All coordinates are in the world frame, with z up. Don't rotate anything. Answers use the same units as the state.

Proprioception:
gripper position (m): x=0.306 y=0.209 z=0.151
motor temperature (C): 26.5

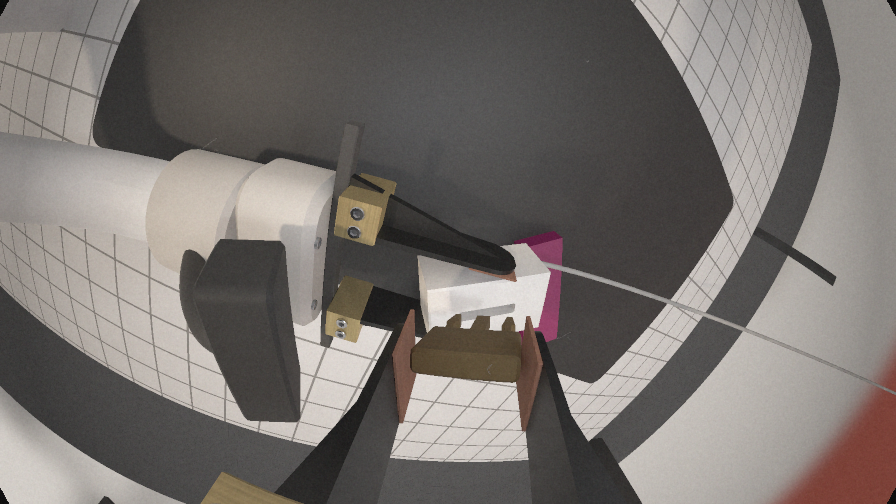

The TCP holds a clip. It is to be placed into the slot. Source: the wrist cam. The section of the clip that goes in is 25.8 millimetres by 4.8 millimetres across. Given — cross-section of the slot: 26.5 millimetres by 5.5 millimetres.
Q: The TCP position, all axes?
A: x=0.306 y=0.209 z=0.151

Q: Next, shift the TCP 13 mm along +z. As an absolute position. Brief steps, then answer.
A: Now at x=0.306 y=0.209 z=0.151
Move by x=0.000 y=0.000 z=0.013
x: 0.306 + 0.000 = 0.306
y: 0.209 + 0.000 = 0.209
z: 0.151 + 0.013 = 0.164
So: x=0.306 y=0.209 z=0.164

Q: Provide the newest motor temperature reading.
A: 26.5 C
